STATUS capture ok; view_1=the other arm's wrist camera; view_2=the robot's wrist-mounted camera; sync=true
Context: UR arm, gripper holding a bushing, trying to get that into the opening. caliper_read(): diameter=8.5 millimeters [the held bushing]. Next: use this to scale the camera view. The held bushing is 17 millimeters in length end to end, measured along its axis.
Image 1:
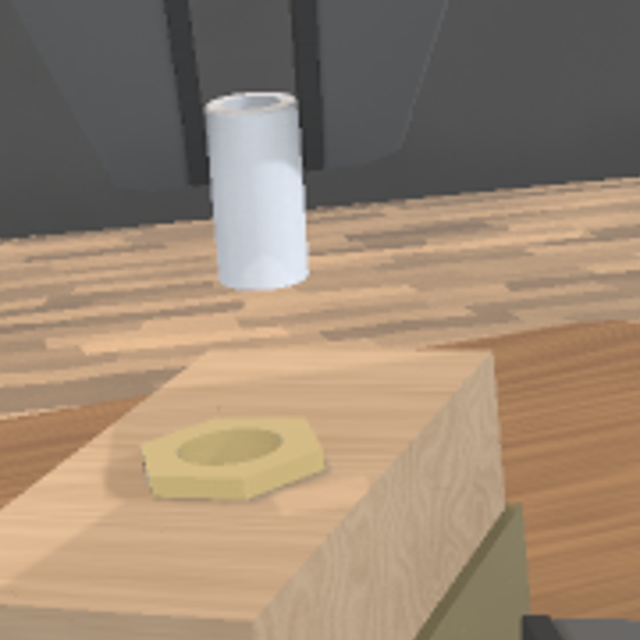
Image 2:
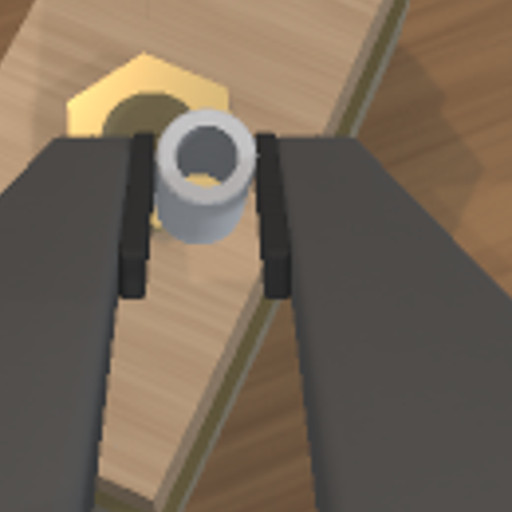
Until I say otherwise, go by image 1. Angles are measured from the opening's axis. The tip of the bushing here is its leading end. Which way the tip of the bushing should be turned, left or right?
It should be turned to the right.
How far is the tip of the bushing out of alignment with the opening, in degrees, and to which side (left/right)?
3 degrees, left
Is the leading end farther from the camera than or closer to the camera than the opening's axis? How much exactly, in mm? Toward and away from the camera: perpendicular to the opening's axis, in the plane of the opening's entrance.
14.2 mm closer
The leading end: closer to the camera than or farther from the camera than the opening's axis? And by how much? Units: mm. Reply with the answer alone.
14.2 mm closer
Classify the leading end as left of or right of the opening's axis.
right
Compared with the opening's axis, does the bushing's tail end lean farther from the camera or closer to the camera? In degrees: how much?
4° closer
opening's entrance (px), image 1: (229, 446)
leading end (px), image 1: (263, 275)
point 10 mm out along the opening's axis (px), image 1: (217, 356)
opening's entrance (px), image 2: (151, 138)
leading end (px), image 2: (199, 201)
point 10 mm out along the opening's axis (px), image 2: (147, 105)
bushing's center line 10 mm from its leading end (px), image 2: (203, 175)
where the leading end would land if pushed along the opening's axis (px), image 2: (199, 260)
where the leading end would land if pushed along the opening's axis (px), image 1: (288, 486)
